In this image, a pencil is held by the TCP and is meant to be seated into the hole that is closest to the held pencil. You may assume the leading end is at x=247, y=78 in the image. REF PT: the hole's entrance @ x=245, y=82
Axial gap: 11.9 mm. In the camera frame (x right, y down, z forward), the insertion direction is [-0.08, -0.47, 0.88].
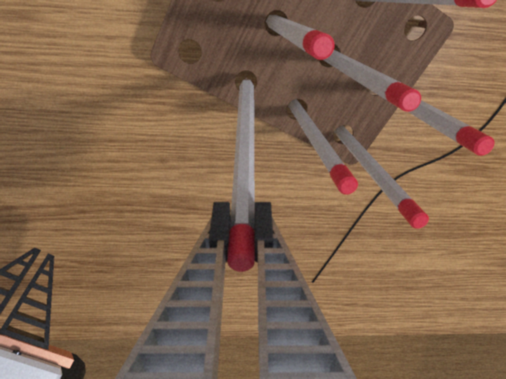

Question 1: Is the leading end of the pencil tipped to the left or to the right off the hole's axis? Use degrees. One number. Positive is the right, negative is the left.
5
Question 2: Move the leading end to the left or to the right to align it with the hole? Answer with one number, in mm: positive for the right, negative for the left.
0.0
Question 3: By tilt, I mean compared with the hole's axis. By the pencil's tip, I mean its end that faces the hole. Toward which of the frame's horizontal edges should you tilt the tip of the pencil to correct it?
Toward the bottom edge
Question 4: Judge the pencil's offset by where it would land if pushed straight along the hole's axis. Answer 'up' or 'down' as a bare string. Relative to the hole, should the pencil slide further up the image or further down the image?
down
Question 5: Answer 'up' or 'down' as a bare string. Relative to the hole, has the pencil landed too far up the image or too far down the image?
up
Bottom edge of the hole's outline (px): x=246, y=93
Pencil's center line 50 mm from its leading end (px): x=245, y=116
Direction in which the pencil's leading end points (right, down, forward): [0.00, -0.63, 0.78]
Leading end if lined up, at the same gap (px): x=247, y=86
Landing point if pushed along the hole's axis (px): x=245, y=74
